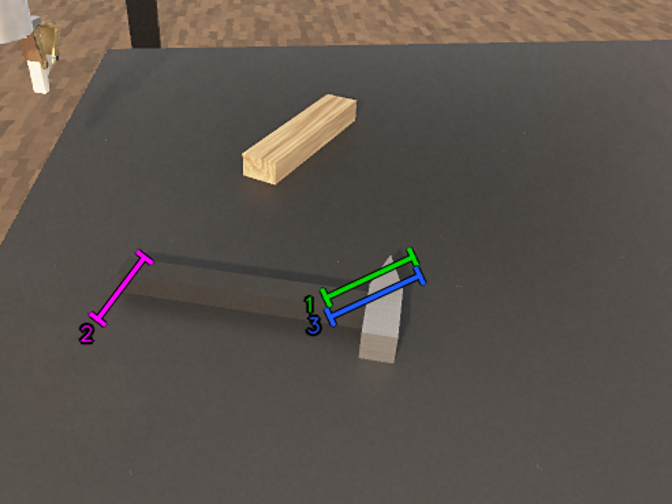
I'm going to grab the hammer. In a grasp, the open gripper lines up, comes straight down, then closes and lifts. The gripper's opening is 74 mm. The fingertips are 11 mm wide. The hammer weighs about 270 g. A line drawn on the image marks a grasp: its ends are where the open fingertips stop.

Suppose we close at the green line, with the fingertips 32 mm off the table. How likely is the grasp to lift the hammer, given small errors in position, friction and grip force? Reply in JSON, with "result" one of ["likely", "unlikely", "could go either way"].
{"result": "unlikely"}
